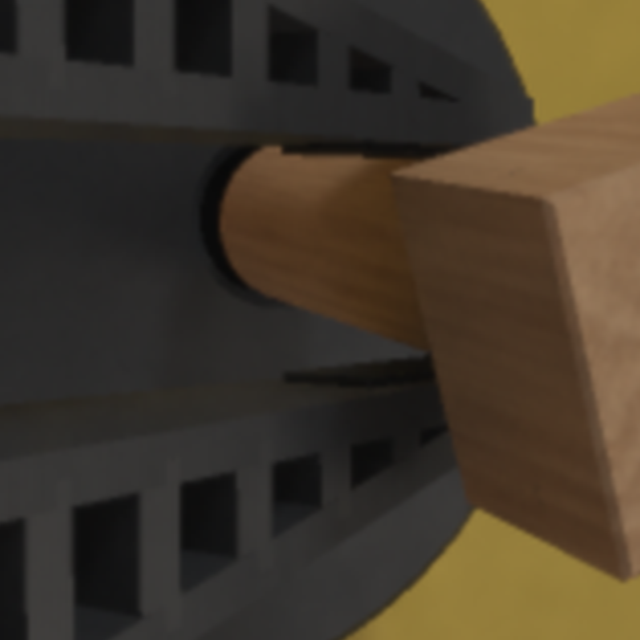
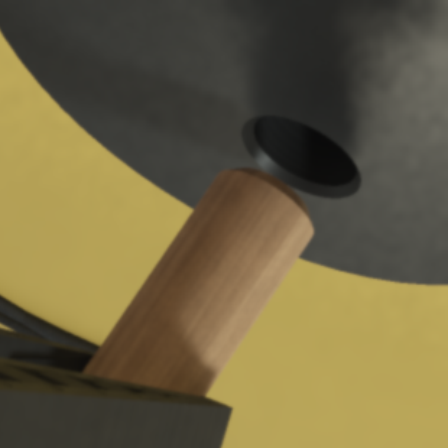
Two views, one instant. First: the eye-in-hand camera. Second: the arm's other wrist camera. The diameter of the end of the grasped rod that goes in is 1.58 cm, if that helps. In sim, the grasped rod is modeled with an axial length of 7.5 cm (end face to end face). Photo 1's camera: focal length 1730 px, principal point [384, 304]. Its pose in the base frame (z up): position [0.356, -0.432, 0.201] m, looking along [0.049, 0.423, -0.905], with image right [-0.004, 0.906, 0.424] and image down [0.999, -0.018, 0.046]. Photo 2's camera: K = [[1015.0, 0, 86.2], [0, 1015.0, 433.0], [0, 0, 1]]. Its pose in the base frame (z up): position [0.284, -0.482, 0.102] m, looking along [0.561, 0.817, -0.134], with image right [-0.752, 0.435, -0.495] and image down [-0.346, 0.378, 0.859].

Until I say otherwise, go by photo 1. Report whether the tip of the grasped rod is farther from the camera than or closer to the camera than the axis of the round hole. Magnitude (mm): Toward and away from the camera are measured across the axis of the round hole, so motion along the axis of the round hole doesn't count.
1.7 mm closer

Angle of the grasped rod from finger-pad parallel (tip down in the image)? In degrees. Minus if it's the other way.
-5

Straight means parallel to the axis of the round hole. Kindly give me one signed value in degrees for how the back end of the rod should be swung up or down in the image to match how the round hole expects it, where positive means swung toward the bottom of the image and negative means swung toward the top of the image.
-5°
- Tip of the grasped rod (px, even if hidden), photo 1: [289, 218]
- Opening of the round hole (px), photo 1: [277, 218]
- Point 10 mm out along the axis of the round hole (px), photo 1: [315, 218]
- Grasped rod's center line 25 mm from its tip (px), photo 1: [397, 244]
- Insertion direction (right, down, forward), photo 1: [-0.42, -0.05, 0.90]
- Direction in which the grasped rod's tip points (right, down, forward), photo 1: [-0.42, -0.14, 0.90]
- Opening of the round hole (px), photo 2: [300, 158]
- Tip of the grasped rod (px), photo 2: [272, 194]
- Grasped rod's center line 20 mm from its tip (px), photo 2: [193, 311]
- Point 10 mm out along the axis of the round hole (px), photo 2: [267, 216]
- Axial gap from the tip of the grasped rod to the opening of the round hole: 7.4 mm
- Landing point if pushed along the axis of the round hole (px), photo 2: [296, 151]
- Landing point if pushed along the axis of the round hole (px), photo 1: [262, 218]
